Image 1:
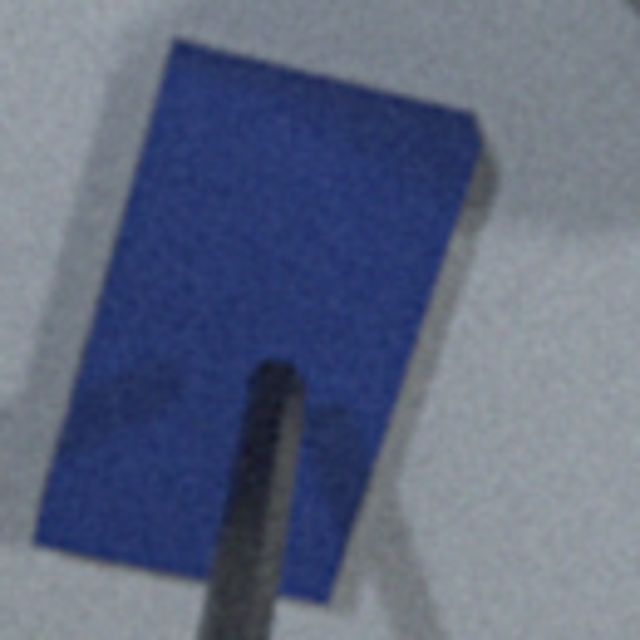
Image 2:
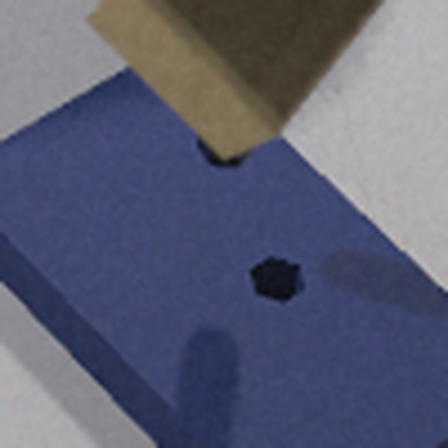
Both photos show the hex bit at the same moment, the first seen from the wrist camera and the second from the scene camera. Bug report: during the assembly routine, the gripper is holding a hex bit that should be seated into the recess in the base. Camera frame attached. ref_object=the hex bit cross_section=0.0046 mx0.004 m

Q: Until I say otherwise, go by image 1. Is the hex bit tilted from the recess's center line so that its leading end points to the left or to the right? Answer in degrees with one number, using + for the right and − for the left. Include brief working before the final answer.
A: Leading end at (278, 385)
30 mm back along its center line: (241, 594)
If it were straight, that would be at (286, 630)
The difference has a component of 44.1 px to the left
At about 16.11 px/mm, that's 44.1 / 16.11 = 2.7 mm
Its rear end leans asin(2.7 / 30) = 5° that way, so its leading end points to the right
Answer: 5

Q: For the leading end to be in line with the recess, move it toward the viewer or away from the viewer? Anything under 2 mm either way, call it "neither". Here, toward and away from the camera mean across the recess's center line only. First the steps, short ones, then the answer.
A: Image 1: leading end at (278, 385), recess at (273, 383)
Image 2: leading end at (225, 149), recess at (277, 279)
Let g be the gap along the axis, d the offset away from image 1's camera, and s the offset to the right in image 1
s ≈ 0.4 mm
In image 1 it looks 0.2 mm out along the axis: 0.5 g + 0.87 d = 0.2
In image 2 it looks 9.5 mm out along the axis: 0.6 g - 0.3 d + 0.74 s = 9.5
Solving: g = 12.0 mm, d = -6.7 mm
Answer: Away

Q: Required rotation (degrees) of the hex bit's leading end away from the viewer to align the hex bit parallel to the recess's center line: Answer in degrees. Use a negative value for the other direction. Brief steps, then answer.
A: If it were straight, the hex bit would be seen about 30° from end-on
It's seen about 25° from end-on
Its rear end leans 30 - 25 = 5° toward the viewer, so its leading end points away from the viewer
Answer: -5

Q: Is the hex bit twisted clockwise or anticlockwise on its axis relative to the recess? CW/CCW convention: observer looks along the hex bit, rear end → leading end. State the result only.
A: Anticlockwise
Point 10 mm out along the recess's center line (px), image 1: (275, 449)
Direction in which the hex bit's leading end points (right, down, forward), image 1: [-0.01, -0.21, 0.98]
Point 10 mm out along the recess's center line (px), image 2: (292, 206)
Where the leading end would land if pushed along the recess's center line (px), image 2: (210, 237)
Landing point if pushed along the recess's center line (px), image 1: (275, 310)

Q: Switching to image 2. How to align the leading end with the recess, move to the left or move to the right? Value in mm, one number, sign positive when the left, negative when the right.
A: -6.0

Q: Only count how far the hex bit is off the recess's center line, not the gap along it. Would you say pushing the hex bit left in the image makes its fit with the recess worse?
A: Yes

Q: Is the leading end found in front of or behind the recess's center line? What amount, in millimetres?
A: Behind, 3.0 mm

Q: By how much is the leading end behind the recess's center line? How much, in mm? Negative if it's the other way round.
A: 3.0
